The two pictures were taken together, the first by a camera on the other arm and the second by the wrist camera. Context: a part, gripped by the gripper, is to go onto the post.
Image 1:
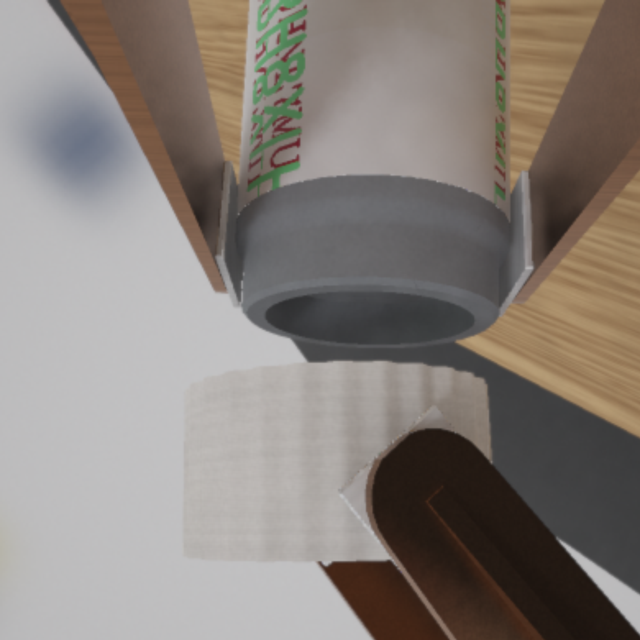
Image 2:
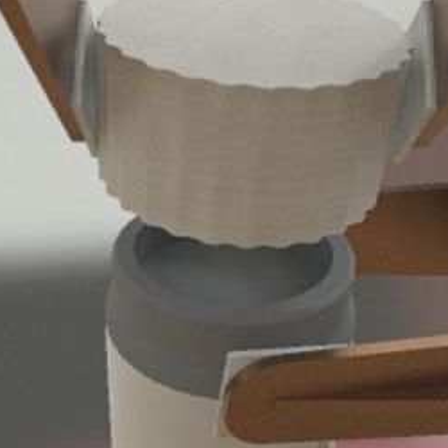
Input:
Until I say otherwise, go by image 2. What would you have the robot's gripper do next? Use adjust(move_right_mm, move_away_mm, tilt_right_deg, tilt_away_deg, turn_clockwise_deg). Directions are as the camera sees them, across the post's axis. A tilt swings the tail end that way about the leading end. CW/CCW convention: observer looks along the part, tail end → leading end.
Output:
adjust(0.1, -5.7, -3, 3, 0)
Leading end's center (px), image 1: (335, 393)
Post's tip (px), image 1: (368, 321)
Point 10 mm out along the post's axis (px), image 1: (366, 377)
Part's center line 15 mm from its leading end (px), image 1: (337, 481)
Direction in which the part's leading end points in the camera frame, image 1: [-0.02, -0.98, 0.18]
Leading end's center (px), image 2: (236, 168)
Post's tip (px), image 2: (232, 246)
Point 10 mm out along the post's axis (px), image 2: (235, 199)
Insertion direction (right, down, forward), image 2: [0.00, 0.84, 0.54]
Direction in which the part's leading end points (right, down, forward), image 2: [-0.04, 0.81, 0.58]
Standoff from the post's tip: 13 mm
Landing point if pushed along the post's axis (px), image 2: (233, 230)
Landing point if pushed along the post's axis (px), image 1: (338, 318)

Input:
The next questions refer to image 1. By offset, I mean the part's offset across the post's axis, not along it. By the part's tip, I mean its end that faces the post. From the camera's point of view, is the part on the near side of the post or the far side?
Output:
The near side.

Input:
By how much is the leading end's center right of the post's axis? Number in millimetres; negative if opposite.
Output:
-5
